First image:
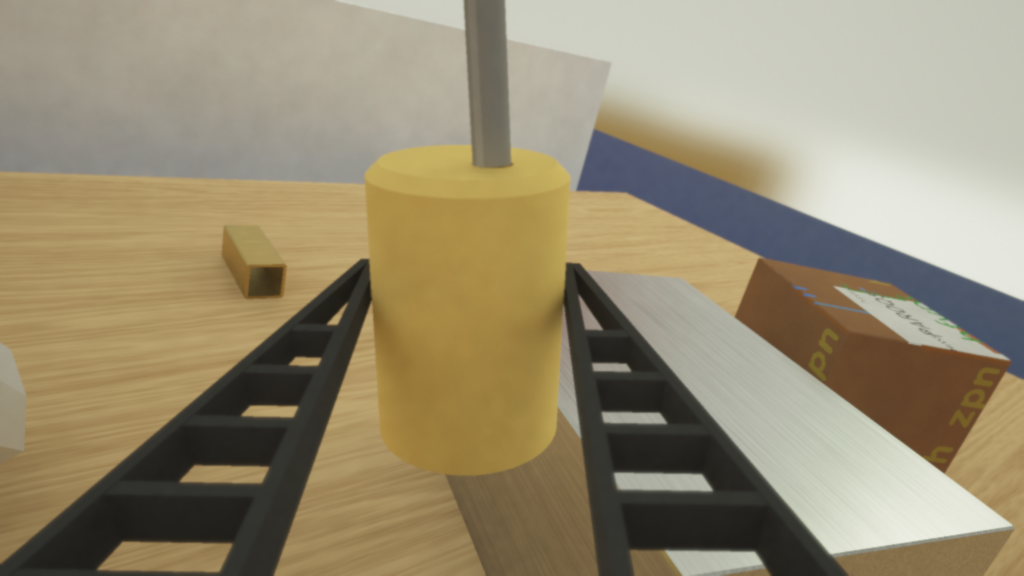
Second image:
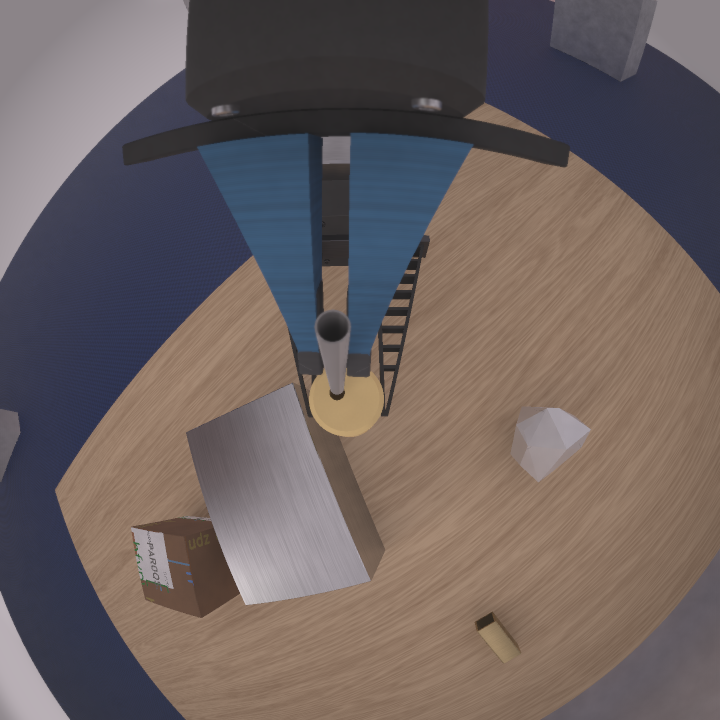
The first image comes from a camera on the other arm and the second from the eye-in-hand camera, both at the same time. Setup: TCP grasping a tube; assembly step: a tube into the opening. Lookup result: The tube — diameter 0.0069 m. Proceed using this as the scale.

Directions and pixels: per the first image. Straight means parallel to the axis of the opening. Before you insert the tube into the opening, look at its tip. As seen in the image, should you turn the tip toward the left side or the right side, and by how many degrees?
The left side, 3 degrees

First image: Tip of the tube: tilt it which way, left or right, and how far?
3° to the left

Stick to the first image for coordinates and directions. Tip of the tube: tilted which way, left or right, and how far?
3° to the right

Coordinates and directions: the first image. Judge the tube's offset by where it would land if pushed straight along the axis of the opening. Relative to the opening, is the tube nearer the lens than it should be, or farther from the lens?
Nearer

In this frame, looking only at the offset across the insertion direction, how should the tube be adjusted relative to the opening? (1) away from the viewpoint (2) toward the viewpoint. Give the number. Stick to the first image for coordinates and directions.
1

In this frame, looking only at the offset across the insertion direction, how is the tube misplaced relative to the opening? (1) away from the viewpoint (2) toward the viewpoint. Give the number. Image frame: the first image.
2

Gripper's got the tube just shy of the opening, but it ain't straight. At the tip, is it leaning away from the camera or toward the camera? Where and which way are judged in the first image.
Toward
